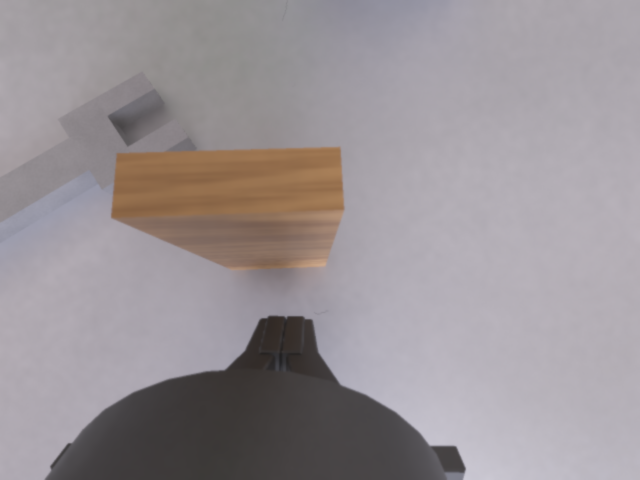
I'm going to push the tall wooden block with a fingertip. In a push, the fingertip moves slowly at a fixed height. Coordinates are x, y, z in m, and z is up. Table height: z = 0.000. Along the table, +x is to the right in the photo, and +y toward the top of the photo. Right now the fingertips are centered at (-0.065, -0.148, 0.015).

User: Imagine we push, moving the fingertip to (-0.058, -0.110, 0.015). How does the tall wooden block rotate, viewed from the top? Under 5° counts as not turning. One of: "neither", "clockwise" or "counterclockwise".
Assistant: counterclockwise

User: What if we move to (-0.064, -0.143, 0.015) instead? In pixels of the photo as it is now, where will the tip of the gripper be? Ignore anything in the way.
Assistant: (291, 314)

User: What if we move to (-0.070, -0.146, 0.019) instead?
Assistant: (273, 323)

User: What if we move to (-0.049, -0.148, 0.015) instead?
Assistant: (327, 328)
